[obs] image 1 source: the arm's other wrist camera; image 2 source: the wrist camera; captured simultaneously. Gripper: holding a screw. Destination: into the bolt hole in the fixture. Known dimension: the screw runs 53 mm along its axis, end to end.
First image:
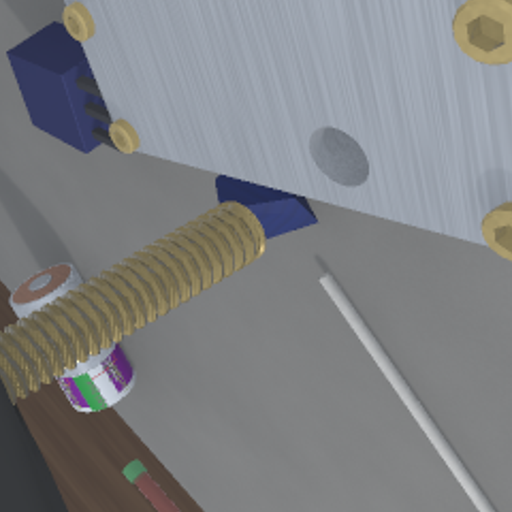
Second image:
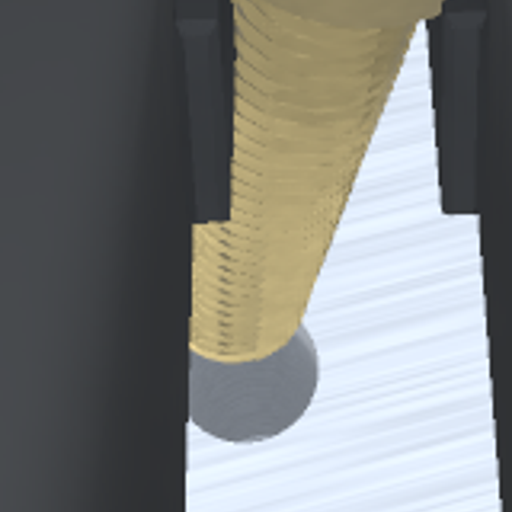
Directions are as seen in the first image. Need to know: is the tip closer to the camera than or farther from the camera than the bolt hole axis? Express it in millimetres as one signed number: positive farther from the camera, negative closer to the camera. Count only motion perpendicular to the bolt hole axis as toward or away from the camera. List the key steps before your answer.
The first image: tip at (242, 229), bolt hole at (338, 157)
The second image: tip at (232, 292), bolt hole at (246, 370)
Let g be the gap along the axis, d the offset away from the first image's camera, and s the offset downward in the first image
s ≈ 0.1 mm
In the first image it looks 12.7 mm out along the axis: 0.81 g + 0.58 d = 12.7
In the second image it looks 0.0 mm across the axis (right is positive): -0.67 d - 0.75 s = 0.0
Solving: g = 15.8 mm, d = -0.1 mm
Answer: -0.1
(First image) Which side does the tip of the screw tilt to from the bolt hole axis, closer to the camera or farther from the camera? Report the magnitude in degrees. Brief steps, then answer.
If it were straight, the screw would be seen about 62° from end-on
It's seen about 56° from end-on
Its rear end leans 62 - 56 = 6° closer to the camera, so its tip points farther from the camera
Answer: 6 degrees farther
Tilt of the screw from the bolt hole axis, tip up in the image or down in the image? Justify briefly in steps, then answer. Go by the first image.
Tip at (242, 229)
30 mm back along its center line: (33, 351)
If it were straight, that would be at (42, 376)
The difference has a component of 25.2 px up in the image
At about 9.11 px/mm, that's 25.2 / 9.11 = 2.8 mm
Its rear end leans asin(2.8 / 30) = 5° that way, so its tip points down in the image
Answer: Down
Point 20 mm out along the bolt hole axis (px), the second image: (228, 264)
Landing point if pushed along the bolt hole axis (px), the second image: (245, 372)
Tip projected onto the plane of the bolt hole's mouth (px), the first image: (339, 157)
